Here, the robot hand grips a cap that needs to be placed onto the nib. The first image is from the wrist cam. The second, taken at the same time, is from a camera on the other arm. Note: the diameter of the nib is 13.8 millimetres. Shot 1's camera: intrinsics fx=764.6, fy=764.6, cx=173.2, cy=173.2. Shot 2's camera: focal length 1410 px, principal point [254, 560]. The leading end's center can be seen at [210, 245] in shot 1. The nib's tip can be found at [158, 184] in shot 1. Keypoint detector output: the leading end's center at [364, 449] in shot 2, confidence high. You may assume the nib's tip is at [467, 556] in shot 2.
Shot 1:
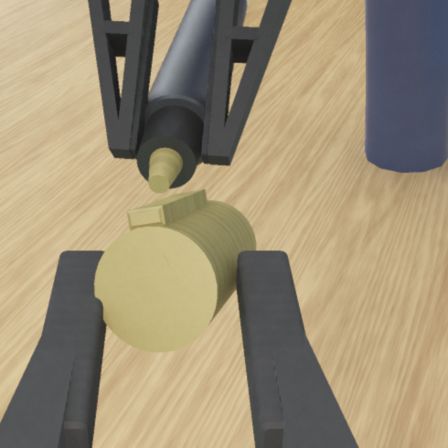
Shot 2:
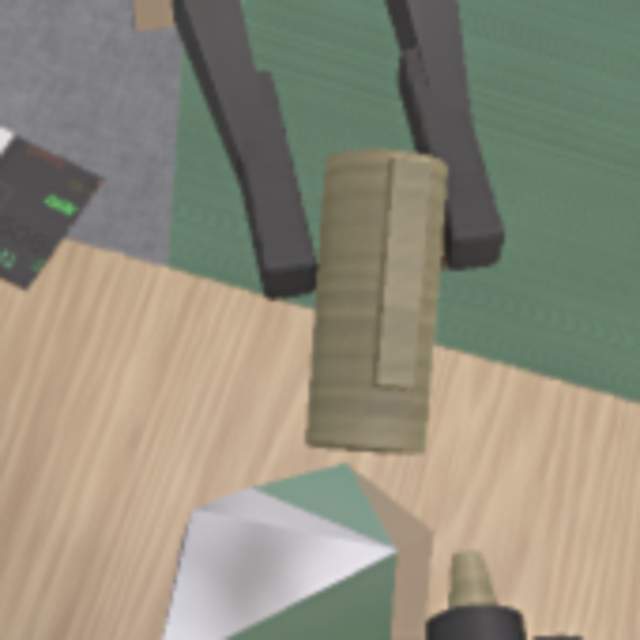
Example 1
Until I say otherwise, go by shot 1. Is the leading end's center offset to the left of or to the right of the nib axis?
Right

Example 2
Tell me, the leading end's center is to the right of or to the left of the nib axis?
Right

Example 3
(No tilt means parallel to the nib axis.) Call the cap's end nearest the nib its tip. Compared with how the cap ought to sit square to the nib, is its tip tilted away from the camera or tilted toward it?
Away from the camera

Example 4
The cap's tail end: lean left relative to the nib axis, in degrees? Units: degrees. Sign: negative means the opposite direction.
+11

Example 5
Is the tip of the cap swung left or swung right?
It's swung right.
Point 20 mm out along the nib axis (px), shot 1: [139, 241]
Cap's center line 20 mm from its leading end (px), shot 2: [376, 300]
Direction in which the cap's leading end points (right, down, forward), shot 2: [-0.07, 1.00, 0.04]
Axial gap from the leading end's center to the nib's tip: 16.8 mm
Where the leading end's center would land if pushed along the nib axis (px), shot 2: [372, 565]
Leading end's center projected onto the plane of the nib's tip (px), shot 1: [220, 197]
